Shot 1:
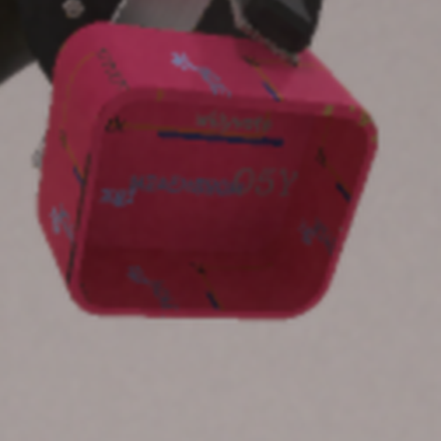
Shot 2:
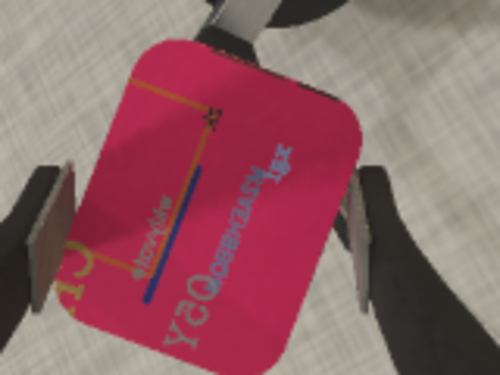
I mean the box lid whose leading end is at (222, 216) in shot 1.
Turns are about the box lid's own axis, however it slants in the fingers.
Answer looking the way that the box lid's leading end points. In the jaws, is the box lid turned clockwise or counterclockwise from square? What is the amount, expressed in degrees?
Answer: 21 deg clockwise
